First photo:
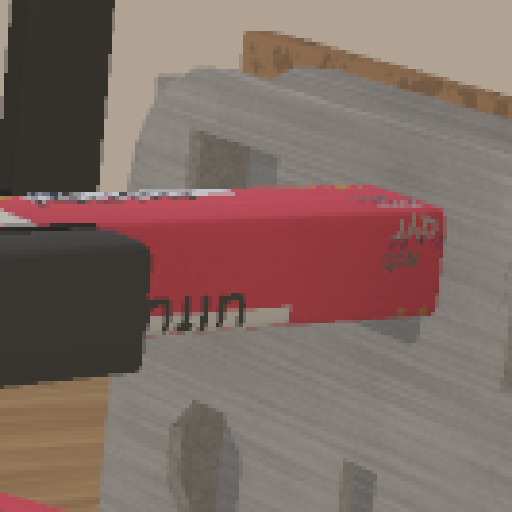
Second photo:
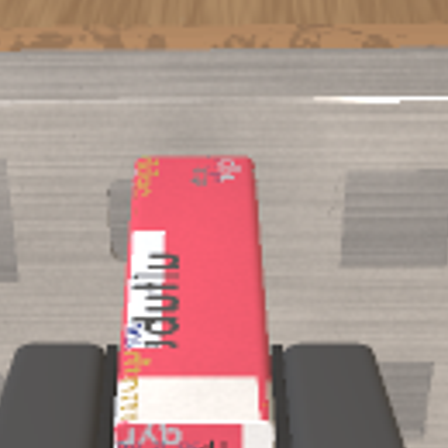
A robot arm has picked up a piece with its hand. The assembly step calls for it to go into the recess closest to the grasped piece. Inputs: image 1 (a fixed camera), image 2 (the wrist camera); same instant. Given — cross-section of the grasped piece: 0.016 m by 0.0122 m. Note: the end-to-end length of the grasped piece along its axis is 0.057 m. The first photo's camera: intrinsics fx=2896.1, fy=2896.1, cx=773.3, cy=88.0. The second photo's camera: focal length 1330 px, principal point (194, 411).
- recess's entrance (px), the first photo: (379, 275)
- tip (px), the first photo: (399, 248)
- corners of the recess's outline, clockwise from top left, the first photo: (341, 204), (429, 234), (417, 347), (330, 314)
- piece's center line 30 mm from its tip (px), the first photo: (169, 261)
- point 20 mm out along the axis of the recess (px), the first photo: (229, 284)
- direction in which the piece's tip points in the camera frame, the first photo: [0.72, 0.00, 0.70]
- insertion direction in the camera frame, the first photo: [0.72, 0.00, 0.70]
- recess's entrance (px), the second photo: (170, 221)
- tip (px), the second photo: (194, 196)
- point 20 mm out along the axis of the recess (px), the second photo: (167, 300)
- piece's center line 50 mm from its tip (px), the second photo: (194, 424)
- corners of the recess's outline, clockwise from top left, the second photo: (106, 179), (231, 178), (231, 261), (111, 262)
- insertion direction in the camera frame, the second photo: [0.00, -0.61, 0.80]
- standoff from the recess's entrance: 0.1 mm
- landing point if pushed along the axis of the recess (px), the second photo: (194, 196)
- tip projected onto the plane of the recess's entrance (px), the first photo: (400, 248)

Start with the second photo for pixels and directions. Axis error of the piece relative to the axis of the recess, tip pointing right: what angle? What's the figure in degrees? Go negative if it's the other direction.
0.0

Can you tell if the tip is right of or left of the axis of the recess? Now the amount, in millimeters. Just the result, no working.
right, 3.3 mm

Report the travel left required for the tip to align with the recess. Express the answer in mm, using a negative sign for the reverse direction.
3.3

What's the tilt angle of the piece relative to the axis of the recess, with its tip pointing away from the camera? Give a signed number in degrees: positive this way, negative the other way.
0.0

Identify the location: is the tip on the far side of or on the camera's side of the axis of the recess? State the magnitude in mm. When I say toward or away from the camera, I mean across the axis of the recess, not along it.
camera's side, 3.9 mm

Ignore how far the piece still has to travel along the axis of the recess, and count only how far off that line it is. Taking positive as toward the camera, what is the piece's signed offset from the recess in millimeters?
+3.9 mm
